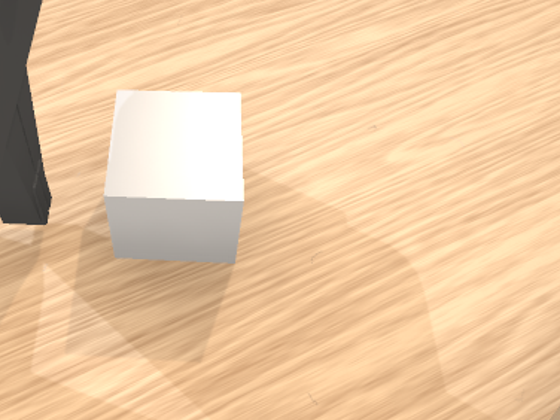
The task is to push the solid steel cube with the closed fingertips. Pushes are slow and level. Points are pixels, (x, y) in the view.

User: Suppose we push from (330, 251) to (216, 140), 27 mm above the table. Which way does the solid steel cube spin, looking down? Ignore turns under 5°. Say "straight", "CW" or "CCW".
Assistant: CCW
